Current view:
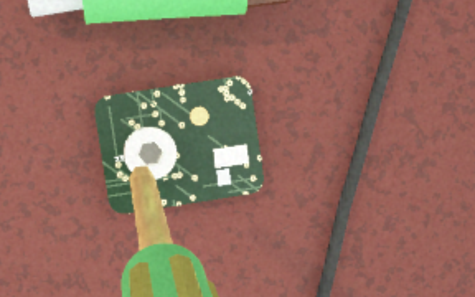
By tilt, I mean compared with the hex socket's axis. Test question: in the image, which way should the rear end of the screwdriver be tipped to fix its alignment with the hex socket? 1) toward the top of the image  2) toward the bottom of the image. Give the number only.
1

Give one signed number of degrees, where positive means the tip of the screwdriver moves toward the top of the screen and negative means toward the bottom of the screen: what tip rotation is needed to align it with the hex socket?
-9.3

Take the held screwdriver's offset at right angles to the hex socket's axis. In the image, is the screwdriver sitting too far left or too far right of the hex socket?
Left

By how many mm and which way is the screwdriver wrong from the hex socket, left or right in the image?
4 mm left

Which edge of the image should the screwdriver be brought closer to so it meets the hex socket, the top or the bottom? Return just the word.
top

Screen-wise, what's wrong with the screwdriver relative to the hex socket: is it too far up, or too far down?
It's too far down on the screen.

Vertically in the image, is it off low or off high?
Low
